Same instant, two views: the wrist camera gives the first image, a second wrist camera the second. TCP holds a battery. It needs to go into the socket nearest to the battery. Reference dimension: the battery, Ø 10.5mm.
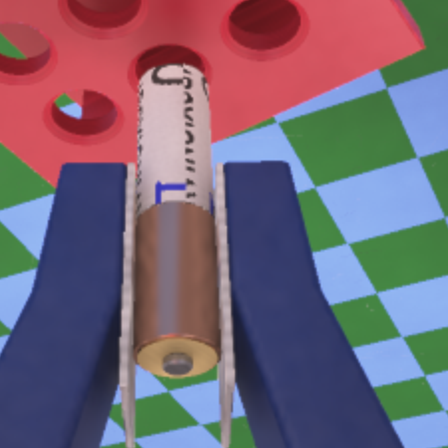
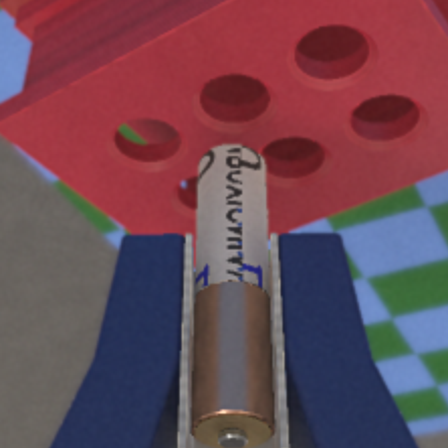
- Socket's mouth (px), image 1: (169, 75)
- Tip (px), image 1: (173, 85)
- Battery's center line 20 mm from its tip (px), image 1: (175, 192)
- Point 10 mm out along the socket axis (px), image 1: (170, 120)
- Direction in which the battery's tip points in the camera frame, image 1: [0.00, -0.71, 0.71]
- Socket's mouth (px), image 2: (234, 104)
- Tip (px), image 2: (231, 165)
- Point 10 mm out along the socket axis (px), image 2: (235, 153)
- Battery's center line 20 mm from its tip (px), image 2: (232, 270)
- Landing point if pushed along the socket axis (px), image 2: (231, 127)
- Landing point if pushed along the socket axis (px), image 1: (173, 50)
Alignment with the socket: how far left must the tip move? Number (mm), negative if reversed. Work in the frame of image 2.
-0.6
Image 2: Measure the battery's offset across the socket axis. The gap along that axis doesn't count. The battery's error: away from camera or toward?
Away from the camera.
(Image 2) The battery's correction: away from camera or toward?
Toward the camera.
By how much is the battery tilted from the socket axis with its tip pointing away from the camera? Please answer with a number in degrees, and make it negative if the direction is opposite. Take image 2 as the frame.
+3
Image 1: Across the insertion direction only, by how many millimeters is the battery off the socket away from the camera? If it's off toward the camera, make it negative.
-5.4 mm
